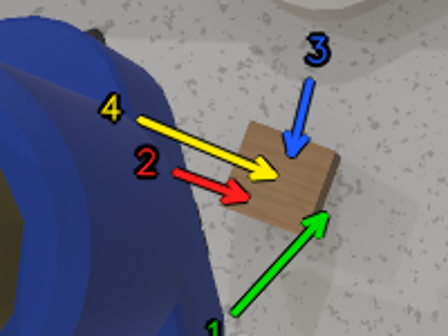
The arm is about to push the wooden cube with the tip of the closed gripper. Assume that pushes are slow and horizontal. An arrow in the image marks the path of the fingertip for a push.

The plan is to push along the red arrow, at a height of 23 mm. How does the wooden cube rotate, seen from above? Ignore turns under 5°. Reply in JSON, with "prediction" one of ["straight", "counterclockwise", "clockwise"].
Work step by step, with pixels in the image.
The push goes from (176, 172) to (244, 197).
In the image, it goes mostly right.
The center of mass is at (283, 180). Projected to the push's height, it's at (279, 179).
The push's line passes below the center of mass.
Pushing right, below the center of mass, turns it counterclockwise.
Answer: {"prediction": "counterclockwise"}
